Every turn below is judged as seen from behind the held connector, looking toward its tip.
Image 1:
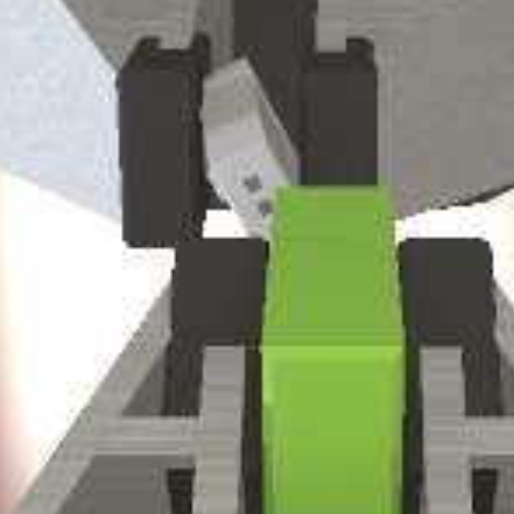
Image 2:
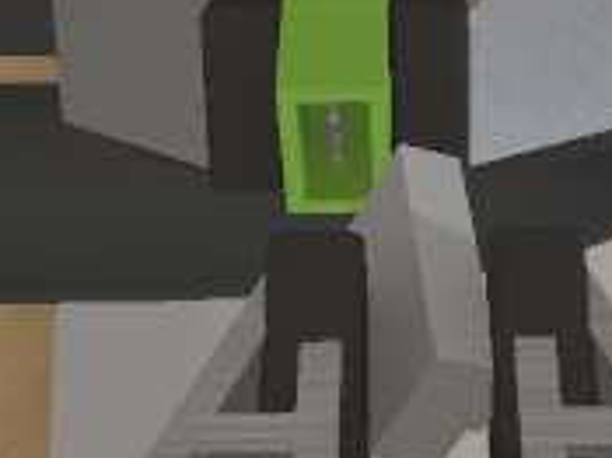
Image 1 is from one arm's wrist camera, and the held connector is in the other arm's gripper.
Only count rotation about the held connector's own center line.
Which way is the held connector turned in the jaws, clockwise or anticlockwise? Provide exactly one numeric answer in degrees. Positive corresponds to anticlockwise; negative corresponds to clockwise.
-26
